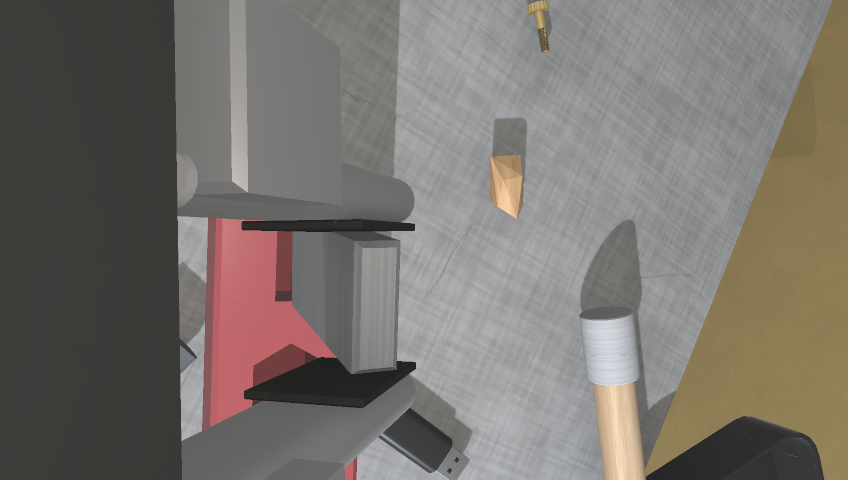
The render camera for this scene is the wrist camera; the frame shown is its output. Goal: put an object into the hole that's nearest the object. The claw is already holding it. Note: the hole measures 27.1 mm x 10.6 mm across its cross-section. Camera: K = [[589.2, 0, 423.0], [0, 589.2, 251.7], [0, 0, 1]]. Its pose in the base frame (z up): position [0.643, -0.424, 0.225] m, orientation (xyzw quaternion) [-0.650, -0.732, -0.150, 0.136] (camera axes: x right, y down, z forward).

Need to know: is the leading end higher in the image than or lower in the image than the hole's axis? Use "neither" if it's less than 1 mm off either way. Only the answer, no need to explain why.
neither
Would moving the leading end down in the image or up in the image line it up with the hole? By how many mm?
0.1 mm up
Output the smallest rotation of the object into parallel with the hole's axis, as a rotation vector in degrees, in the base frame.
[0, -5, 0]
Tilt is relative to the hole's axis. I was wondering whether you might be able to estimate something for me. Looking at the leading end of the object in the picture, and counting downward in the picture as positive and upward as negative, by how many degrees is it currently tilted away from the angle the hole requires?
-5°
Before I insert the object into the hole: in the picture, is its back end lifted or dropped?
Dropped
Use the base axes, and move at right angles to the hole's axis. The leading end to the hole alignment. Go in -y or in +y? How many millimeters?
1.4 mm -y
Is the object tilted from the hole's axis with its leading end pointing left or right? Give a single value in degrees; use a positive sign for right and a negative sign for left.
0
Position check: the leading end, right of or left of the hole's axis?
right
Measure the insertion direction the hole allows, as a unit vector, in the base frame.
[0.00, 0.00, -1.00]
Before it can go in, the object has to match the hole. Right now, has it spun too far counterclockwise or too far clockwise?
counterclockwise
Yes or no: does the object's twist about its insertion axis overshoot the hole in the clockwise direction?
No
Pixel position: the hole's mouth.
(293, 257)
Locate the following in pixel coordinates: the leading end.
(307, 259)
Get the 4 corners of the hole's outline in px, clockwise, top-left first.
(277, 212), (312, 214), (309, 301), (275, 301)
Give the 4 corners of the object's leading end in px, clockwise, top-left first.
(296, 219), (319, 219), (318, 298), (295, 299)
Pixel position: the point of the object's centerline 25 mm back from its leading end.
(328, 274)
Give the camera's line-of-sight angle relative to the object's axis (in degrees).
14
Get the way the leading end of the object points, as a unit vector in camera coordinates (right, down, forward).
[-0.39, -0.13, 0.91]
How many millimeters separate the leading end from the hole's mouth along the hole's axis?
Unclear when looking along the axis: about 0 to 17 mm. A side view would help.
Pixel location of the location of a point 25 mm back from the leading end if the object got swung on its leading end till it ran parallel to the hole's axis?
(328, 265)
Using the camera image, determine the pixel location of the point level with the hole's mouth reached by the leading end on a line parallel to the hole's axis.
(298, 257)
